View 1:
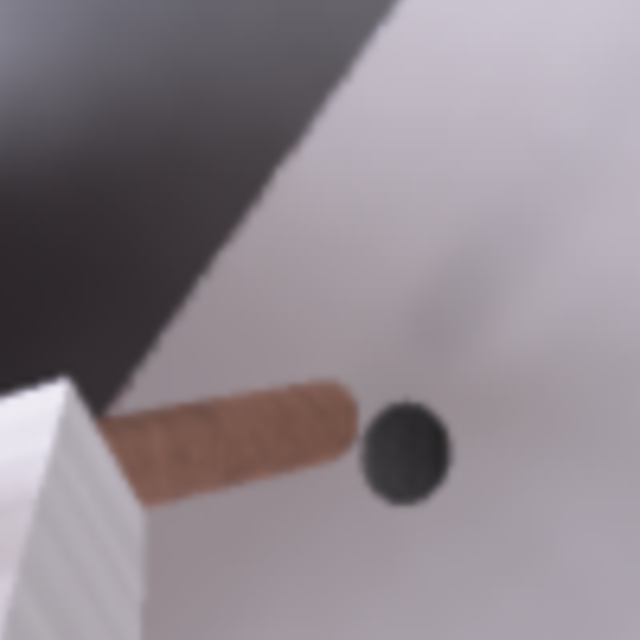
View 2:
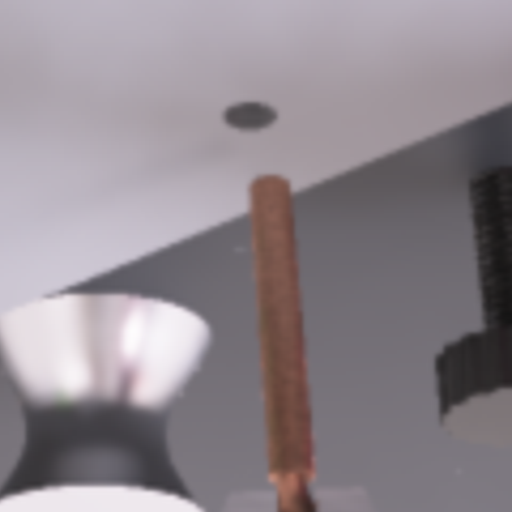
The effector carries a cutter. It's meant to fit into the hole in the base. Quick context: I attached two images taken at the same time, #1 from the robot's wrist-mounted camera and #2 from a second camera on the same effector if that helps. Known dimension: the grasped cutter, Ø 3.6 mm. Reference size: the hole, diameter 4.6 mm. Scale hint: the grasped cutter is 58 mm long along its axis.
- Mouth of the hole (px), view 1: (405,453)
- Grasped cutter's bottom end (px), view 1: (327,420)
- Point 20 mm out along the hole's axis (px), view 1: (234,485)
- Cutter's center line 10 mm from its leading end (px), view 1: (230,440)
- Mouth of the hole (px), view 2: (249,116)
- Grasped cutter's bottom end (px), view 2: (269,183)
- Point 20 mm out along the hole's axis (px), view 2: (255,335)
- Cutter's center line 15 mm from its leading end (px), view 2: (282,347)
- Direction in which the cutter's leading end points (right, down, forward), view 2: [-0.08, -0.83, 0.54]
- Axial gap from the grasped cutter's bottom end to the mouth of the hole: 5.4 mm
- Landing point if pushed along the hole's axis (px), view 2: (267,128)
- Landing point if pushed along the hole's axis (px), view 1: (368,414)

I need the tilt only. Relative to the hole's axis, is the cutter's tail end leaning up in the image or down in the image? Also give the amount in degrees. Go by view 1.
1 degree down

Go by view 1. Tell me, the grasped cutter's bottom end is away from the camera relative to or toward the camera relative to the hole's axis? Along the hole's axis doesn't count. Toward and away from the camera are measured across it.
Away

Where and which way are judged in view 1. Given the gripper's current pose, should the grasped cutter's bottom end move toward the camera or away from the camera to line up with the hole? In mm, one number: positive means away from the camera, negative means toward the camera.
-1.7

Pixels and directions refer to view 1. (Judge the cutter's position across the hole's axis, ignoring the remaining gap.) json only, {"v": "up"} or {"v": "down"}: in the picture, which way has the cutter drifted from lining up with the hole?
{"v": "up"}

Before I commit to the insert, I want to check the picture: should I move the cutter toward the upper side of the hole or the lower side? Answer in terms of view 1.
Move it toward the lower side in the picture.

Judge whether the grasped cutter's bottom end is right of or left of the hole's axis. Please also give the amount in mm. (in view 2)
1.5 mm right

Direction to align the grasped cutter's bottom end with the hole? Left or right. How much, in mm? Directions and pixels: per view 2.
1.5 mm left

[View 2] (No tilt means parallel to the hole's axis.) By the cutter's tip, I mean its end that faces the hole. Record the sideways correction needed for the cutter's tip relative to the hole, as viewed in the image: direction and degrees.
Right, 2°

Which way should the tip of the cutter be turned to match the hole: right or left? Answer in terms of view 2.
Right

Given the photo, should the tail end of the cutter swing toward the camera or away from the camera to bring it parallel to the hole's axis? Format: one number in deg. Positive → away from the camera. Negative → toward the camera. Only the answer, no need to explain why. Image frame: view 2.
1

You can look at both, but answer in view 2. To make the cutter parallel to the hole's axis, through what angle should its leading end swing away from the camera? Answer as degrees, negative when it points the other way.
-1
